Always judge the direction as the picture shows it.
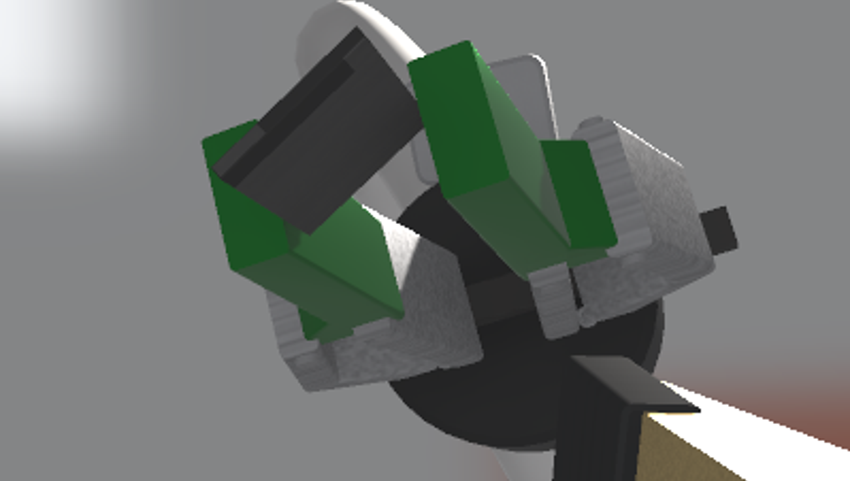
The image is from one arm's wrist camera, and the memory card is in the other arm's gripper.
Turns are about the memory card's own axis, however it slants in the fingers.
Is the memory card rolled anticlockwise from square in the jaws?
Yes

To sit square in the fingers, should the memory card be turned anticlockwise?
No
